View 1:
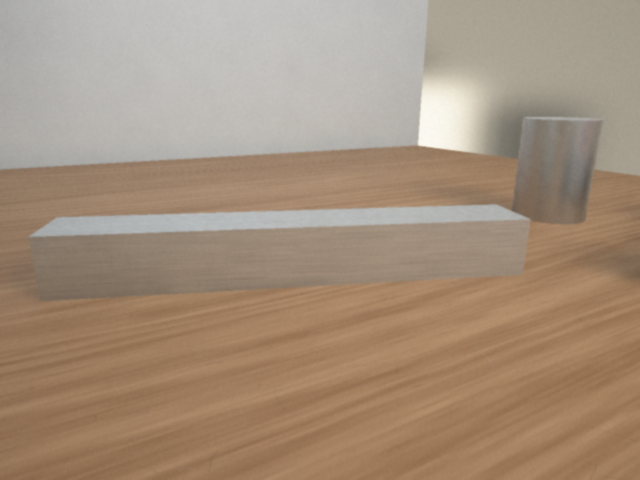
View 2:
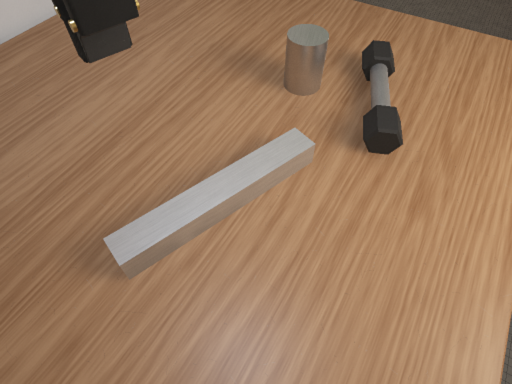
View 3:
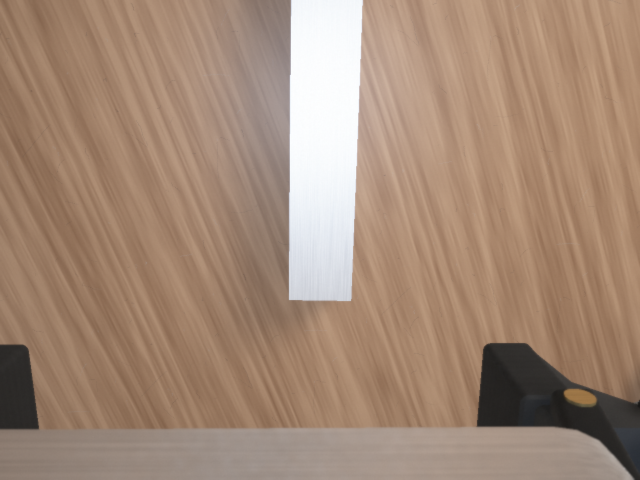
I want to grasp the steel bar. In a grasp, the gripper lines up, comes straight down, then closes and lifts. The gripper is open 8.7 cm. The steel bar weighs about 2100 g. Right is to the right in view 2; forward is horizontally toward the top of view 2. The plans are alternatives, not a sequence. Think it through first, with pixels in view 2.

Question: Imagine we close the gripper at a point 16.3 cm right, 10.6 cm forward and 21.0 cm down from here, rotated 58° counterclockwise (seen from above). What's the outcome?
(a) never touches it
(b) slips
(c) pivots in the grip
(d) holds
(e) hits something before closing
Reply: Open fingertips: [270, 148] and [340, 141]
Their height above the table: 1.6 cm
Way in: a finger hits the steel bar at [265, 147].
Answer: e

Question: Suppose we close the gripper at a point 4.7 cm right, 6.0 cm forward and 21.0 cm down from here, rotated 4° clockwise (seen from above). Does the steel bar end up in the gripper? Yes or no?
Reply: Open fingertips: [187, 150] and [227, 199]
Their height above the table: 1.6 cm
Way in: a finger hits the steel bar at [239, 190].
Answer: No
